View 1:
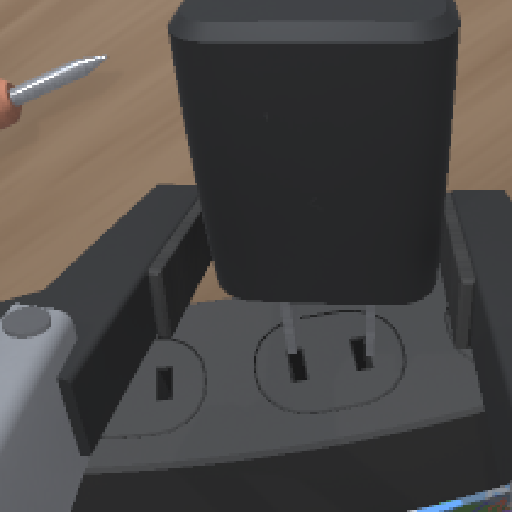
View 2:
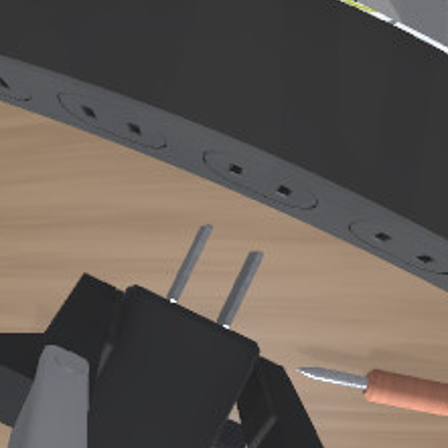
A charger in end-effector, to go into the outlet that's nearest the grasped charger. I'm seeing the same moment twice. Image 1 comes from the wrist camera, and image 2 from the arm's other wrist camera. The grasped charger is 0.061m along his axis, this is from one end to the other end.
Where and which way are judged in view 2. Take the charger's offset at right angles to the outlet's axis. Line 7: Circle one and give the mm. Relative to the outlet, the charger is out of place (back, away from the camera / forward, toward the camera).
Forward, toward the camera, 8 mm

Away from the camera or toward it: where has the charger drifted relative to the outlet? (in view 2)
Toward it

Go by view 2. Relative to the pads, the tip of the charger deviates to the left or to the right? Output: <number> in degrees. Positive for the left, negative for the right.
0

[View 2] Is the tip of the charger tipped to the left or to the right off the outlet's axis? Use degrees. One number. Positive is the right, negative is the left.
2

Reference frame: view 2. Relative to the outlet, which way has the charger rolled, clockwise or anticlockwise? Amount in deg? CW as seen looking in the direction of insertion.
Clockwise, 14°

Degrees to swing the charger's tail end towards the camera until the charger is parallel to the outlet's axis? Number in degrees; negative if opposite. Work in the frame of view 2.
0

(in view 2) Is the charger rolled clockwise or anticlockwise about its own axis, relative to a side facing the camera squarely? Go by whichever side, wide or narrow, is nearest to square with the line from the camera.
Clockwise
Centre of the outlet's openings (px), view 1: [329, 359]
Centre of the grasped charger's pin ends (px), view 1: [332, 341]
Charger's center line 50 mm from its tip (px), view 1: [316, 81]
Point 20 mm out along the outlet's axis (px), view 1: [320, 294]
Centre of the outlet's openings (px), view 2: [259, 180]
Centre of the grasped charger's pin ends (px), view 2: [232, 239]
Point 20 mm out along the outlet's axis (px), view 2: [226, 256]
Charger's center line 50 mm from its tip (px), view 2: [133, 441]
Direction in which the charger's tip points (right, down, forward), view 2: [0.44, -0.90, 0.00]
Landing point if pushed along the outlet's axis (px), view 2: [262, 171]
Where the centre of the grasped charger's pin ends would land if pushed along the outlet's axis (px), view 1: [339, 393]
